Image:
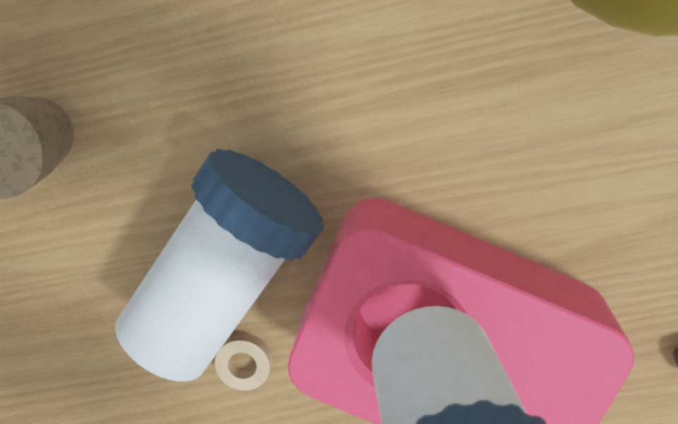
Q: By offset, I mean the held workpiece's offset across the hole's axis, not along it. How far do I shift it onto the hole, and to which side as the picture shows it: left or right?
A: 5 mm to the left

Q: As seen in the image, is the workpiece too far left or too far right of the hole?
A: Too far right

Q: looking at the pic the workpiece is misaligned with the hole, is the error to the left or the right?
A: to the right

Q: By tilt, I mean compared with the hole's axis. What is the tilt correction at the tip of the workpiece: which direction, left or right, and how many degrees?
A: Right, 8°

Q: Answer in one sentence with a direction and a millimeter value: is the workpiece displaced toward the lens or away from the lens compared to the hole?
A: It is displaced 3 mm toward the lens.

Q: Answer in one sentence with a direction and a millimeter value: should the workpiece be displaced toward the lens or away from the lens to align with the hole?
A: It should be displaced 3 mm away from the lens.
